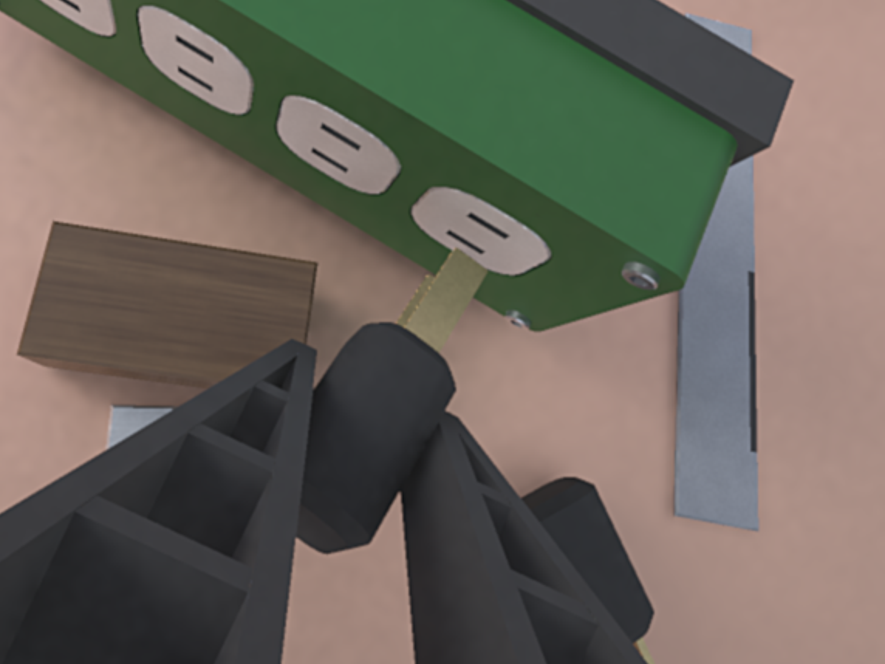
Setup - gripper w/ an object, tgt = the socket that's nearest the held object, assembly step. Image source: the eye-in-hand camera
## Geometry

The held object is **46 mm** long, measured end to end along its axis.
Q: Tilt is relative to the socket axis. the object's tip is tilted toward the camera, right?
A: no
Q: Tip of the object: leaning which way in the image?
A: Right
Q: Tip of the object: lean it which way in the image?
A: Left
